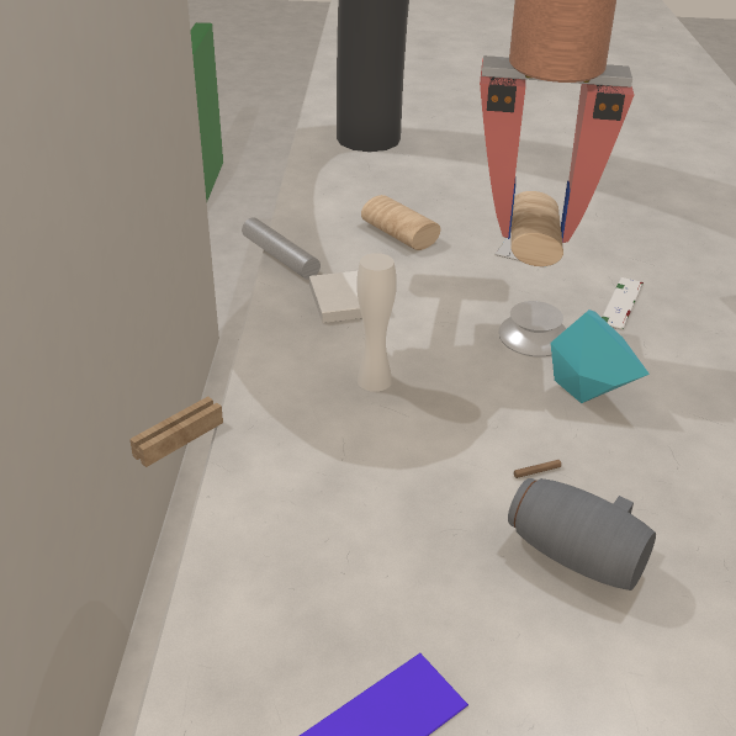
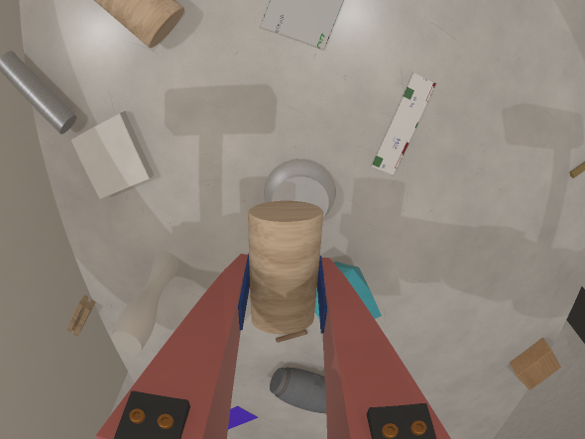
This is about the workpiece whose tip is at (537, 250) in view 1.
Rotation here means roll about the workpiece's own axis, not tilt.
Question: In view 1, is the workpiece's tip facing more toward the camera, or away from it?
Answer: Toward
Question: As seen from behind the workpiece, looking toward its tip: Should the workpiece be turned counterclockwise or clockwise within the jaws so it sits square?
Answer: Clockwise
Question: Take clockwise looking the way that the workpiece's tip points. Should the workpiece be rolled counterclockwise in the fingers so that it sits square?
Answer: No
